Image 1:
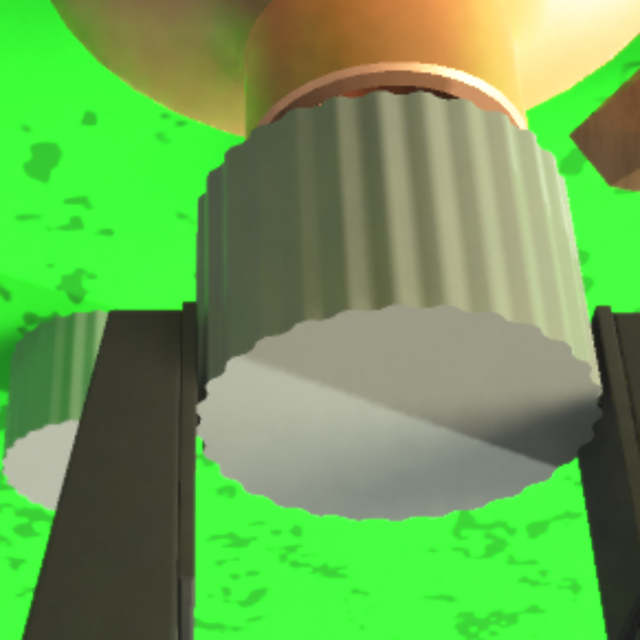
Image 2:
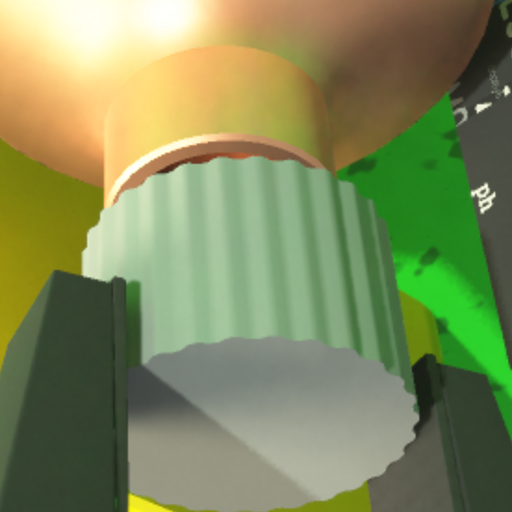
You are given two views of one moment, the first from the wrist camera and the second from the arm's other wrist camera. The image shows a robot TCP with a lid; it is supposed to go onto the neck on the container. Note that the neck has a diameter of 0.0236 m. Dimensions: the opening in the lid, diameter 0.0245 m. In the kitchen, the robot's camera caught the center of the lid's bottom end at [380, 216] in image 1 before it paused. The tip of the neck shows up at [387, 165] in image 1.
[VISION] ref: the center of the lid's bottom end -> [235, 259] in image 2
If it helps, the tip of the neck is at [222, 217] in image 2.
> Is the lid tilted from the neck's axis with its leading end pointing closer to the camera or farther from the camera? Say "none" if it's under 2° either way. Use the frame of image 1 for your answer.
none
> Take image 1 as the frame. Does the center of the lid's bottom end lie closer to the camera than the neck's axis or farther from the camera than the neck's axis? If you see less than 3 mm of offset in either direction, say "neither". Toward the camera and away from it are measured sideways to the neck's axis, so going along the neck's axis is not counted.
neither
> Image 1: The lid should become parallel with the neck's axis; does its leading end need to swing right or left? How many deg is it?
0°
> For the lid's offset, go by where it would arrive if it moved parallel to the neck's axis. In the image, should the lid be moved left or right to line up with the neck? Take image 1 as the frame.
Right
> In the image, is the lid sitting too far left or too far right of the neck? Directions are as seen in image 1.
Left
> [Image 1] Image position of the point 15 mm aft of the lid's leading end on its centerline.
[393, 371]
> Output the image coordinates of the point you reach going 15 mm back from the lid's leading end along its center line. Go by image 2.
[245, 389]
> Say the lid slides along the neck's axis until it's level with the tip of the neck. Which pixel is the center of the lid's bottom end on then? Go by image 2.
[232, 217]
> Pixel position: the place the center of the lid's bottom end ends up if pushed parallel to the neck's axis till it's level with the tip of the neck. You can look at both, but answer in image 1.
[376, 167]
